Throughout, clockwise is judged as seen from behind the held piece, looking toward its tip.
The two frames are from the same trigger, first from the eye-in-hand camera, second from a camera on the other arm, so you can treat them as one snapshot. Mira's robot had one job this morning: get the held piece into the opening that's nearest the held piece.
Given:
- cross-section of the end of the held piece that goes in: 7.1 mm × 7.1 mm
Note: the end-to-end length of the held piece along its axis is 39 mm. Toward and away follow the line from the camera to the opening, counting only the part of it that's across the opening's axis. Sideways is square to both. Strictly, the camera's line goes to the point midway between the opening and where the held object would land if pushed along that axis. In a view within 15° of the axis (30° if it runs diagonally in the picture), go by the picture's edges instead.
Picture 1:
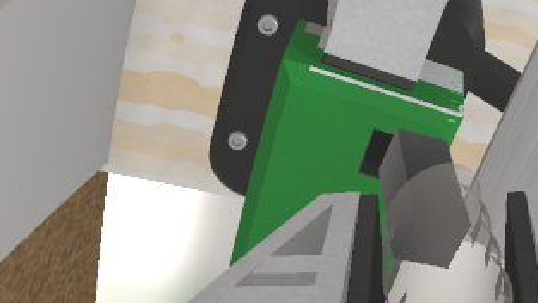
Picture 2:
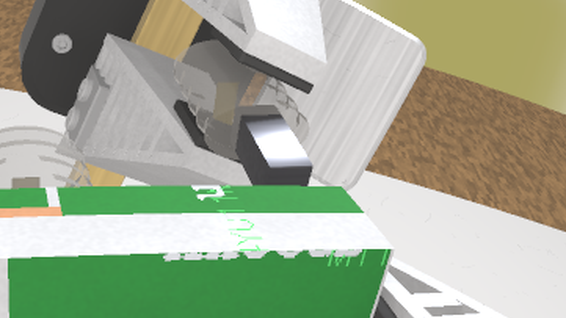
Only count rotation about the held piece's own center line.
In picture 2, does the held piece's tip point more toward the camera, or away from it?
toward
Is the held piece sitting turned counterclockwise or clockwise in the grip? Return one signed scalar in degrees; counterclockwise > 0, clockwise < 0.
-24
